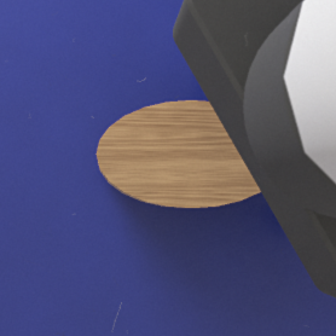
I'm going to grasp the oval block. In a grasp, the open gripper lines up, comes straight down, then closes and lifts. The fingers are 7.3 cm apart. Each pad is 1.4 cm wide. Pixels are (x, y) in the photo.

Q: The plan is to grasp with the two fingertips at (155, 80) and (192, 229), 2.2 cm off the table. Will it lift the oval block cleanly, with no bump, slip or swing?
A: Yes
